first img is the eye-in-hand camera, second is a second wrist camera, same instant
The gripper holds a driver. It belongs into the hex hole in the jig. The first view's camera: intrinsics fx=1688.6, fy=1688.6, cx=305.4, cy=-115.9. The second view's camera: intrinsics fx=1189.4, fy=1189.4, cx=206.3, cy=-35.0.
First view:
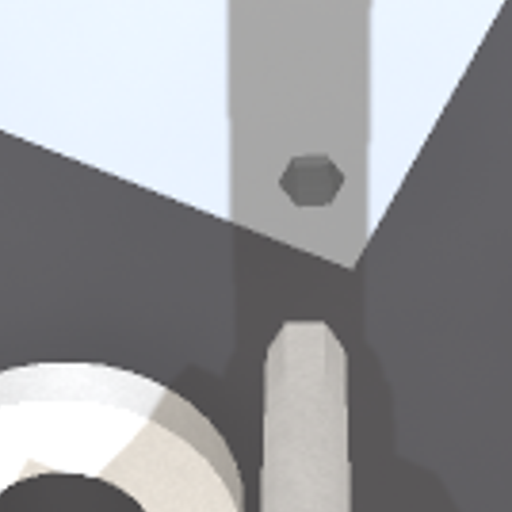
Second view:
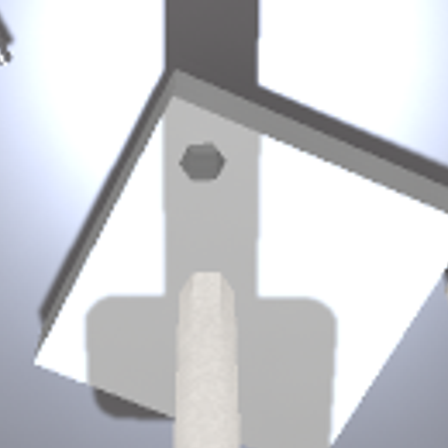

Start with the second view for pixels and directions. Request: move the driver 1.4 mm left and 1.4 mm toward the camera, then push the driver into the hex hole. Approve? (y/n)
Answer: No. Twist the driver 3° counterclockwise, as seen from its back end. Then make that move, and guide it straight in.
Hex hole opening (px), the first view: [311, 180]
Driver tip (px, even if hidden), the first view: [305, 348]
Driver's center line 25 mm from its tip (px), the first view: [305, 500]
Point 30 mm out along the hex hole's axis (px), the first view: [316, 311]
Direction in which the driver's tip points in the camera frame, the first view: [0.00, -0.35, 0.93]
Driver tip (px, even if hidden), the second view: [206, 290]
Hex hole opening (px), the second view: [202, 162]
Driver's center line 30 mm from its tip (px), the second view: [206, 422]
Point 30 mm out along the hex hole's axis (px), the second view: [199, 251]
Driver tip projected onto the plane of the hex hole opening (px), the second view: [209, 168]
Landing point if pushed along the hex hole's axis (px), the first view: [301, 172]
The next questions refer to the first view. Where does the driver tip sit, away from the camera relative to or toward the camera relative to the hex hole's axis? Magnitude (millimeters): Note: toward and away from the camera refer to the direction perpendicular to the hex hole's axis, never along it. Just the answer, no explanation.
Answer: Toward, 1.4 mm
